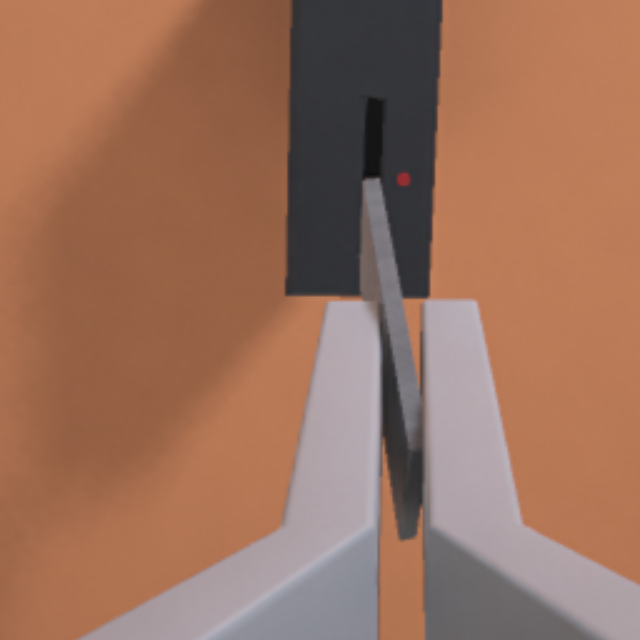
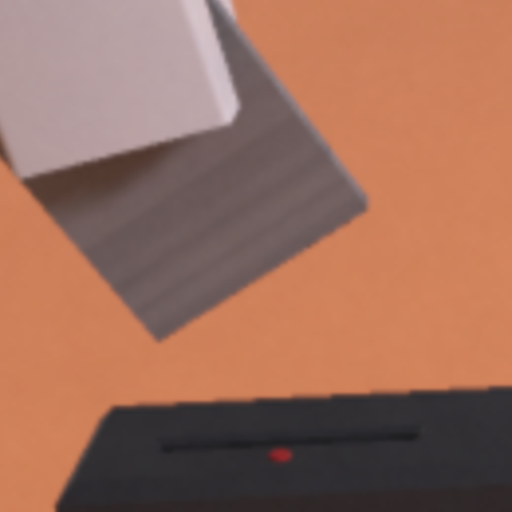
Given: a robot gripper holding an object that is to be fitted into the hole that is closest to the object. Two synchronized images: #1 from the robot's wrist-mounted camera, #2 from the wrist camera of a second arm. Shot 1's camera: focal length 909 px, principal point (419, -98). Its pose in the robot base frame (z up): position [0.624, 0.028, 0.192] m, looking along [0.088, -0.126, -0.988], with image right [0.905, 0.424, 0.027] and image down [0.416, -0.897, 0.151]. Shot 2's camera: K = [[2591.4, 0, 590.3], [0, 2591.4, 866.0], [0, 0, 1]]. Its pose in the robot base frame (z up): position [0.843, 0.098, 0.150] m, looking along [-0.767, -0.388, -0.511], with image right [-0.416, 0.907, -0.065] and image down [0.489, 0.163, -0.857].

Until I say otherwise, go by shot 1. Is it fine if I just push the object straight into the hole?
No. Swing the object's rear end 12° left and 29° toward the camera, pivoting on its leading end. Roll it 2° clockwise, as seen from its rear end. Then push it straight in.
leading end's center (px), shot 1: (368, 233)
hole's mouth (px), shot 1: (371, 177)
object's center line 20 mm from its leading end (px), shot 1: (394, 384)
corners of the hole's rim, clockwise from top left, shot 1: (365, 99), (383, 100), (378, 253), (360, 253)
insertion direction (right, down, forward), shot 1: [-0.03, -0.15, 0.99]
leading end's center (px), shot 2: (263, 272)
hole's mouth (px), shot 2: (286, 438)
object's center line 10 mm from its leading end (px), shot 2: (195, 188)
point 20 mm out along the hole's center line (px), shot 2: (259, 231)
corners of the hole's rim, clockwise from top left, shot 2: (160, 439), (417, 426), (414, 437), (155, 450)
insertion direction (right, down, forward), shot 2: [0.06, 0.86, 0.51]
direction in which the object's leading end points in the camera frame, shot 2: [0.53, 0.62, 0.57]
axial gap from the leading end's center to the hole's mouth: 16 mm
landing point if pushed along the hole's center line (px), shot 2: (285, 438)
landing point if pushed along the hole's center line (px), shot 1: (371, 178)
